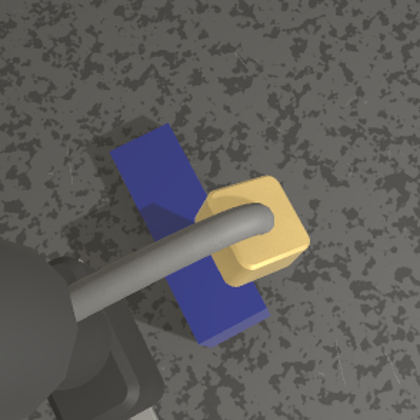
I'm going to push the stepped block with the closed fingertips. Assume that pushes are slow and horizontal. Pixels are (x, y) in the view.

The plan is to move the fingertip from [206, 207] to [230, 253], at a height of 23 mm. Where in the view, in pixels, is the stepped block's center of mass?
[200, 257]

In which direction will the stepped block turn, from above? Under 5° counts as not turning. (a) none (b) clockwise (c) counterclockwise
b
